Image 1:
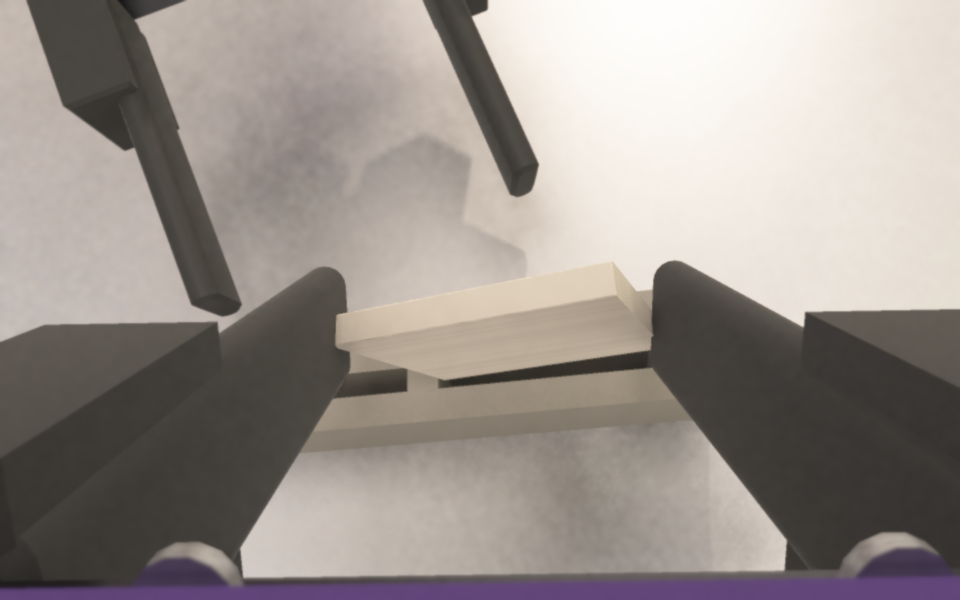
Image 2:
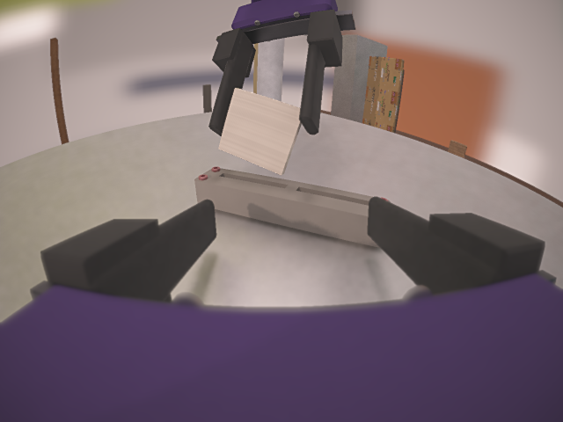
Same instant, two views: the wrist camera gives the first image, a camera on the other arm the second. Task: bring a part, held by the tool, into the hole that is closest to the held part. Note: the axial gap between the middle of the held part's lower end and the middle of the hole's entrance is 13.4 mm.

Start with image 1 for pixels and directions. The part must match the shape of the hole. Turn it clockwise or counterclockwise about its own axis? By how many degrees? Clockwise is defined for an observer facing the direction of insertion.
Counterclockwise, 1°
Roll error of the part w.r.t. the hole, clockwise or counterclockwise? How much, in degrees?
Clockwise, 1°
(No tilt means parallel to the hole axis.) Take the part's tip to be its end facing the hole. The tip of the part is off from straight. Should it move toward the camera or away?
toward
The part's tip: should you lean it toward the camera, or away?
toward
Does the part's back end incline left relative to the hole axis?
Yes
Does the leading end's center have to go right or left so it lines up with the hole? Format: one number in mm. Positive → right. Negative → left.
-1.9
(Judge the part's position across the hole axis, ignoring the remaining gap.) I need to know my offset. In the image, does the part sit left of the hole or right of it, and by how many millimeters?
Right of it, 1.9 mm
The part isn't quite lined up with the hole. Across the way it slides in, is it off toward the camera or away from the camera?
toward
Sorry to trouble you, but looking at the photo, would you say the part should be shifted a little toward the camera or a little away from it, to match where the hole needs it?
away
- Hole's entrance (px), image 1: (542, 366)
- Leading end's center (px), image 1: (547, 352)
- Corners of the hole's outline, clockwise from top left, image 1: (437, 364), (649, 342), (653, 367), (438, 388)
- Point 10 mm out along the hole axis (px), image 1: (537, 351)
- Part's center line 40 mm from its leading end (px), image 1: (473, 313)
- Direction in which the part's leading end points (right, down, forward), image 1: [0.40, 0.23, 0.89]
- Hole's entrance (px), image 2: (251, 180)
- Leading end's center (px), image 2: (249, 160)
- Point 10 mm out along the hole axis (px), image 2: (251, 166)
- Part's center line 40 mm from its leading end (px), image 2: (267, 104)
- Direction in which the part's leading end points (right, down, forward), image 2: [-0.31, 0.85, 0.42]
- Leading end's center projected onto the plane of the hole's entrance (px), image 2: (250, 178)
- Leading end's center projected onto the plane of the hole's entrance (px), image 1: (552, 372)
